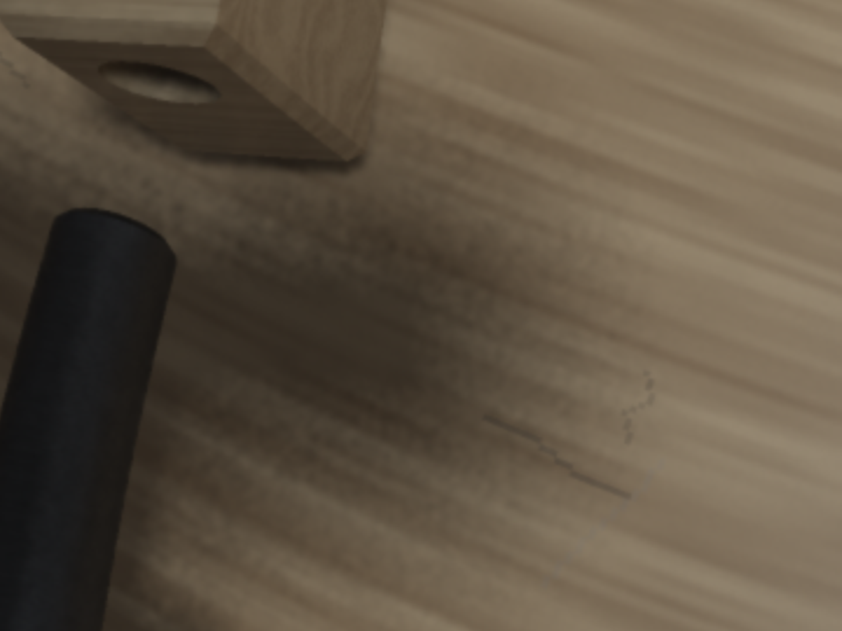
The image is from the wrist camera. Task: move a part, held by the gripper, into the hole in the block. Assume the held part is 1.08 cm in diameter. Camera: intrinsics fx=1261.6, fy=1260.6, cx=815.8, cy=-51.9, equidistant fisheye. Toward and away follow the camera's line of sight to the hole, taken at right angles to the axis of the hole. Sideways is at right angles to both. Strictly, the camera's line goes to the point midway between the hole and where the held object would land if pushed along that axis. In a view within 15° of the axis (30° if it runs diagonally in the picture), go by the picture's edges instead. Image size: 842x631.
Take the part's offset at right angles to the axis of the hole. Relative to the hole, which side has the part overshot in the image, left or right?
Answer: Left

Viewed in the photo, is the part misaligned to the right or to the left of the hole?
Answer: Left

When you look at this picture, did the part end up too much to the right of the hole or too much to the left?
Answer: left

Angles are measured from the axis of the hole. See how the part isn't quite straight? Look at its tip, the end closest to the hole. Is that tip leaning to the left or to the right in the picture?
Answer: Right

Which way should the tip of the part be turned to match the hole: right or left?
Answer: Left

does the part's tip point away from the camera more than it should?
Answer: yes

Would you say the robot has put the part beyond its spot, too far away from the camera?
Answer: No

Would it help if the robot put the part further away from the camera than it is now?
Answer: Yes

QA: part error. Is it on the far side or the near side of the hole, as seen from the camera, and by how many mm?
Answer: Near side, 2.5 mm
